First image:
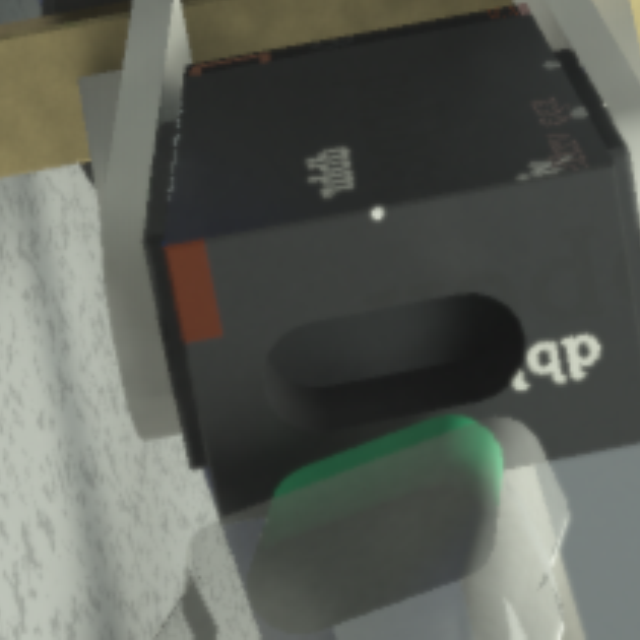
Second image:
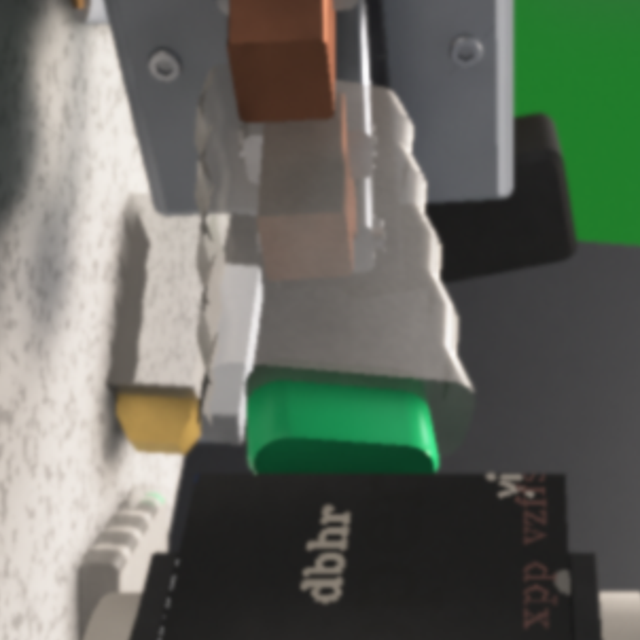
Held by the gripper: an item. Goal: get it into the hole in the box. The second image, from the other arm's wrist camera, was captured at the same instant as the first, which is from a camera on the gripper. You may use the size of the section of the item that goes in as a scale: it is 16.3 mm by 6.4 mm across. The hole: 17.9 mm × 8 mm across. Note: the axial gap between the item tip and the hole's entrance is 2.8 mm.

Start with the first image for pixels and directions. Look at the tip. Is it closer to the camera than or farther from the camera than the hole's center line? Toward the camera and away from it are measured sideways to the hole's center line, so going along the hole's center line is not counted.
farther

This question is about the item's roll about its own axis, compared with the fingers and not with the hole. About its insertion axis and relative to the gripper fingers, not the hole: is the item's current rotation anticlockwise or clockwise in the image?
anticlockwise

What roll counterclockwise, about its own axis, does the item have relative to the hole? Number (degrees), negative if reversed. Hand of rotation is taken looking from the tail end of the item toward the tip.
15

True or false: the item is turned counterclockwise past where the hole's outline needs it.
True

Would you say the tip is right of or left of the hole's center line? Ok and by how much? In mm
left, 1.7 mm

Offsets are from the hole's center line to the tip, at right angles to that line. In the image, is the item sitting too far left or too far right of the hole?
Left

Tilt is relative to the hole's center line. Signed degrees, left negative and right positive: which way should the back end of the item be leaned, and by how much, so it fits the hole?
+10°

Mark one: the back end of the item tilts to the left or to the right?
left
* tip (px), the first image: [387, 481]
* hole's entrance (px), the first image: [394, 362]
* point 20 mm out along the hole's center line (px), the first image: [419, 508]
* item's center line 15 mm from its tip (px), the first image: [359, 604]
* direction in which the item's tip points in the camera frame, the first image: [0.08, -0.21, 0.98]
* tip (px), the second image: [345, 467]
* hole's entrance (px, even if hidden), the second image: [371, 545]
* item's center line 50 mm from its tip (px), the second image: [307, 157]
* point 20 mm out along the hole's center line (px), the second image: [386, 391]
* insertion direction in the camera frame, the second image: [0.00, 0.74, -0.68]
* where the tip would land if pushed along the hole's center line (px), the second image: [342, 491]
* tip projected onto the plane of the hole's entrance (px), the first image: [384, 462]

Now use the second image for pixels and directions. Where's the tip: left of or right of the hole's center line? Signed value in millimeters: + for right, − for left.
-3.0

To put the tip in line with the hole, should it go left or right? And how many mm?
right, 3.0 mm
